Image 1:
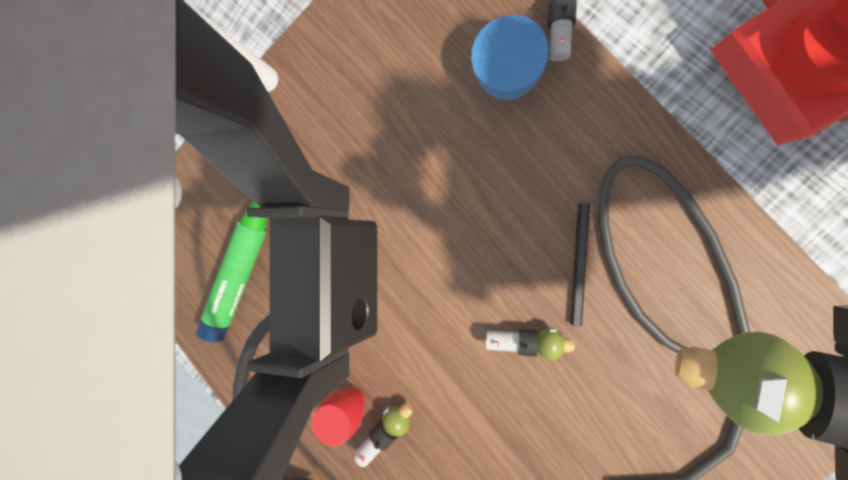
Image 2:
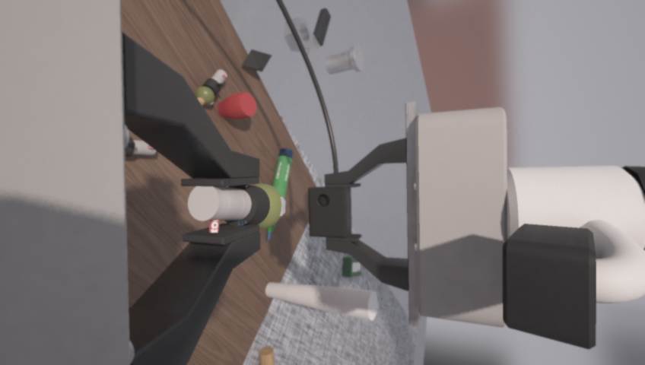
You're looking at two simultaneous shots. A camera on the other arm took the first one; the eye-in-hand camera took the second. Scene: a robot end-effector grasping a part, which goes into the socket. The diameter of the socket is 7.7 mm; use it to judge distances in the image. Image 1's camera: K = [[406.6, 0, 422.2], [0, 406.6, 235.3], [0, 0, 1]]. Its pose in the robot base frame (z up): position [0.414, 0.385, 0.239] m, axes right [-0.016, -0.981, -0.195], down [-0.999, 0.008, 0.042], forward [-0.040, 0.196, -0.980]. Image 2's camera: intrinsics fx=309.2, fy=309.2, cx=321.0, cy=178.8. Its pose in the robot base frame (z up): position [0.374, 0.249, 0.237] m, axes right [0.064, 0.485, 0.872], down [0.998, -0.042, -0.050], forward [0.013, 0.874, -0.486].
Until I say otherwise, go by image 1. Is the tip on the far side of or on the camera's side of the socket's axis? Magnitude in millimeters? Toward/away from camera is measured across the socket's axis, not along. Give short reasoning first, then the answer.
Image 1: tip at (678, 362), socket at (360, 314)
Image 2: tip at (275, 207), socket at (323, 200)
Let g be the gap along the axis, d the offset away from image 1's camera, and s the offset downward in image 1
s ≈ 4.1 mm
In image 1 it looks 59.7 mm out along the axis: 0.86 g + 0.5 d - 0.01 s = 59.7
In image 2 it looks 20.2 mm out along the axis: 0.32 g + 0.81 d - 0.49 s = 20.2
Solving: g = 69.5 mm, d = 0.0 mm
=> 0.0 mm
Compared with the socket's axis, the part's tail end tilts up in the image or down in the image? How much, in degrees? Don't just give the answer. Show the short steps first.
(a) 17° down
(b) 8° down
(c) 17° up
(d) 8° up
Tip at (678, 362)
20 mm back along its center line: (815, 394)
If it were straight, that would be at (816, 376)
The difference has a component of 18.5 px down in the image
At about 6.28 px/mm, that's 18.5 / 6.28 = 2.9 mm
Its tail end leans asin(2.9 / 20) = 8° that way, so its tip points up in the image
=> b
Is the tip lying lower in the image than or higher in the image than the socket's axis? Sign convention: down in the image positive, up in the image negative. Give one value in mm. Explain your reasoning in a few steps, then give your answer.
Tip at (678, 362), socket at (360, 314)
Gap along the axis ≈ 69.3 mm
Pushed straight in, it lands at (358, 330)
Its miss has a component of 16.5 px down in the image
Scale that way ≈ 4.06 px/mm
Offset = 16.5 / 4.06 = 4.1 mm
=> 4.1
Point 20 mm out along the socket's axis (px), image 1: (434, 320)
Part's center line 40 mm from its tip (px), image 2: (217, 203)
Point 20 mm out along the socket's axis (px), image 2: (312, 203)
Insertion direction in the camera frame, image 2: [0.31, -0.03, 0.95]
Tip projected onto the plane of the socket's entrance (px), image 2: (324, 194)
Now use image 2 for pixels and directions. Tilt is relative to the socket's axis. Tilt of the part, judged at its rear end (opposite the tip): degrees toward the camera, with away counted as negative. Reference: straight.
3°
